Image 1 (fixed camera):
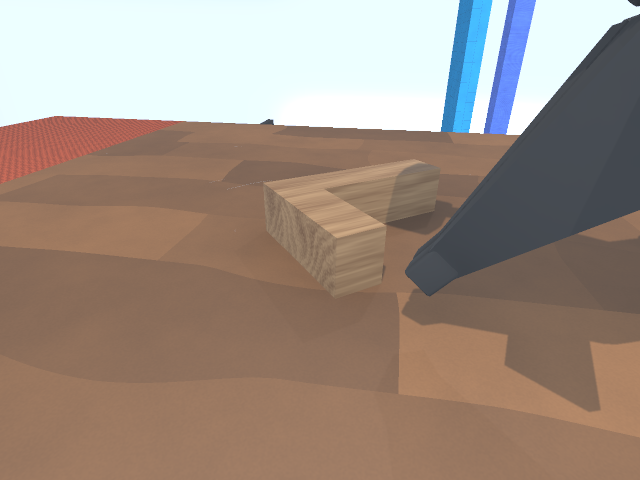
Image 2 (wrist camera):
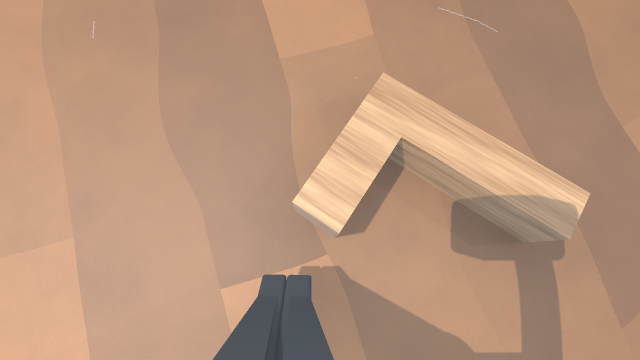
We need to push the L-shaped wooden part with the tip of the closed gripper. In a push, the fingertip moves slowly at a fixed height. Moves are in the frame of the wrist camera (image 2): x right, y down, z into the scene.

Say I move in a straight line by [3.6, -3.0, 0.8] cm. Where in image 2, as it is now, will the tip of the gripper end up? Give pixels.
[378, 204]

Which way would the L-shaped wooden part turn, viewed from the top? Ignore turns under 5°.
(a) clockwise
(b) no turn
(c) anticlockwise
b

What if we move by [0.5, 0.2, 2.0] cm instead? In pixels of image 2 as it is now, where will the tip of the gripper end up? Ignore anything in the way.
[303, 273]
